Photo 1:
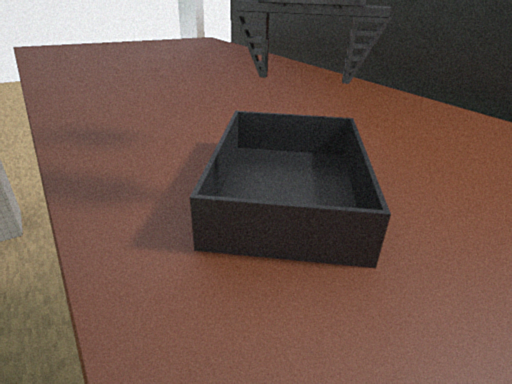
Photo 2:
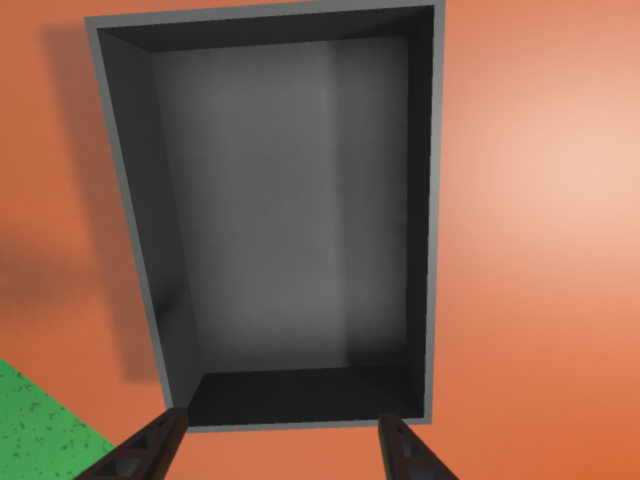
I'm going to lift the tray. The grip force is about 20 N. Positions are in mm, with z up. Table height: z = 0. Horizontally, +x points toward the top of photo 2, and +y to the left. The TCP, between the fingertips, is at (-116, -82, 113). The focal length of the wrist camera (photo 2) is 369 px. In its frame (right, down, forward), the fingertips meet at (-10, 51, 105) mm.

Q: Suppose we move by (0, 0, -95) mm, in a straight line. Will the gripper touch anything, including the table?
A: No.

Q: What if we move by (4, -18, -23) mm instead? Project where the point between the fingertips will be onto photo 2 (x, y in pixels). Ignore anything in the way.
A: (344, 358)
